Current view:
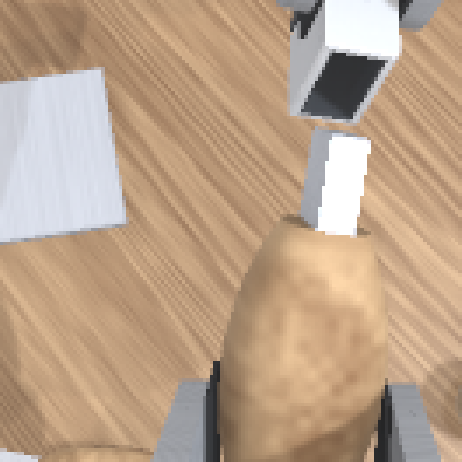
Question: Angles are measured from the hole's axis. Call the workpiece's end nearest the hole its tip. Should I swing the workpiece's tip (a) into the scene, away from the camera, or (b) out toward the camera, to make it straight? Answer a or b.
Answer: a

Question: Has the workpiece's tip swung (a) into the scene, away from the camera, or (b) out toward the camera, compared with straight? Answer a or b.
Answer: b

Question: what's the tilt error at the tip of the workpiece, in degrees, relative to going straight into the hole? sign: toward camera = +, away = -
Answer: +32°

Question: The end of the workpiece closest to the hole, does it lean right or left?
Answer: It leans right.

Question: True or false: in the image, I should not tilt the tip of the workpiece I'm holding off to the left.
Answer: False
